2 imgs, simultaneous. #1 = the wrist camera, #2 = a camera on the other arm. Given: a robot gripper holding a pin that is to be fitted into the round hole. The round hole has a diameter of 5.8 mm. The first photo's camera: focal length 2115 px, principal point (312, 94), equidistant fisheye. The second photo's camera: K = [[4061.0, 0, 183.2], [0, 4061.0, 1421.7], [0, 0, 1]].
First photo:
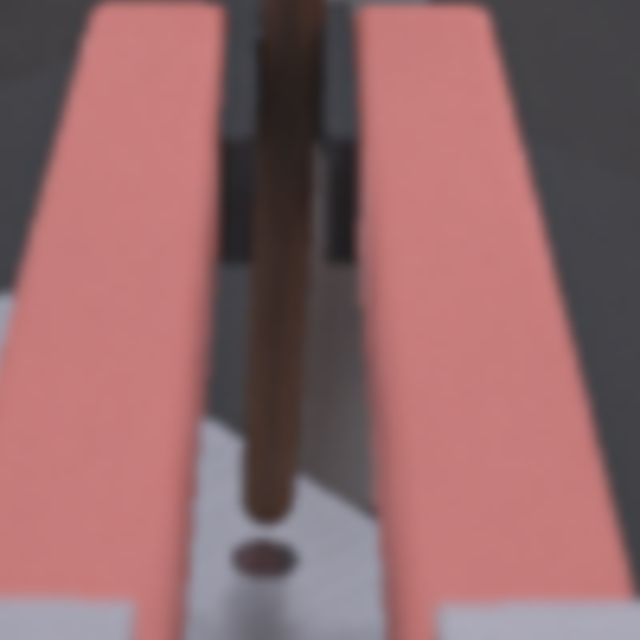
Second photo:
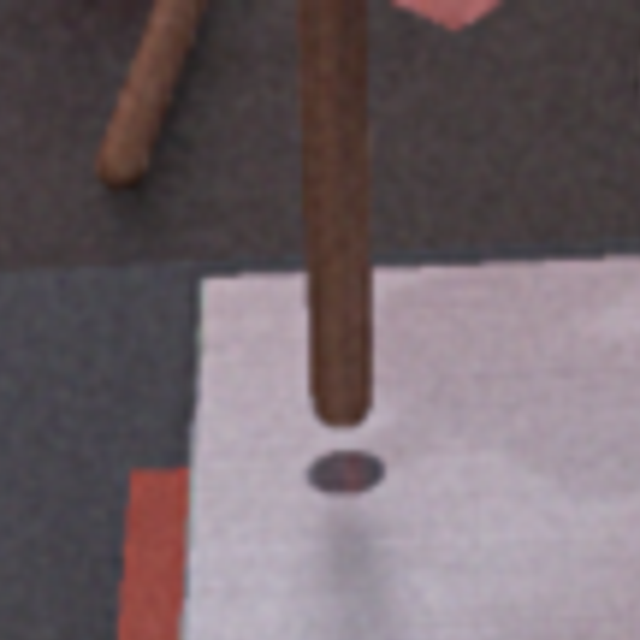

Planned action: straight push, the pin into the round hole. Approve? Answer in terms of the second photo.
Yes. It's lined up and straight, so push it straight in.
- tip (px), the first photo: (266, 521)
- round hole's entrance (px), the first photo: (264, 559)
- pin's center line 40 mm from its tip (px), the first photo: (291, 71)
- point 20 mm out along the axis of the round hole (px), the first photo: (274, 349)
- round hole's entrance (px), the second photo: (345, 472)
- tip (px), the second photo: (342, 425)
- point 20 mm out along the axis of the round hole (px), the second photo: (331, 217)
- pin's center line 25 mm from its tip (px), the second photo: (333, 90)
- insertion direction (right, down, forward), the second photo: [0.08, 0.69, 0.72]
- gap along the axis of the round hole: 3.8 mm
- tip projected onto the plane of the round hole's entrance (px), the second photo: (345, 472)
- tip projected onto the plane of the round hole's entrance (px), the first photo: (264, 559)
